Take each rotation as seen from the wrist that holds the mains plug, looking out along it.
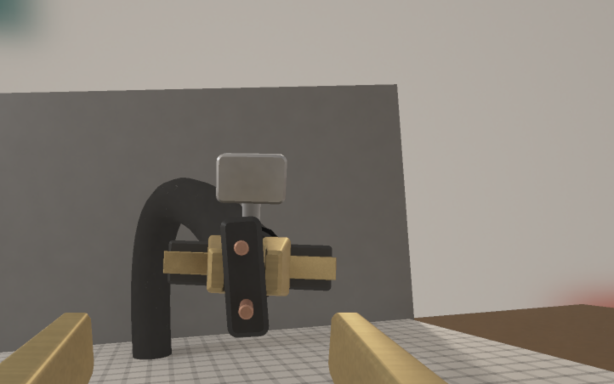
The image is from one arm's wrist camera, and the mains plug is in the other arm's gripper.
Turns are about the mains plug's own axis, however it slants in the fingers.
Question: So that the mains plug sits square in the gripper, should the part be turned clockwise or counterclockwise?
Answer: counterclockwise
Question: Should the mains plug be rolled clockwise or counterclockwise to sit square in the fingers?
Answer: counterclockwise
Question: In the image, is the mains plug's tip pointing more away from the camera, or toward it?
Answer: toward
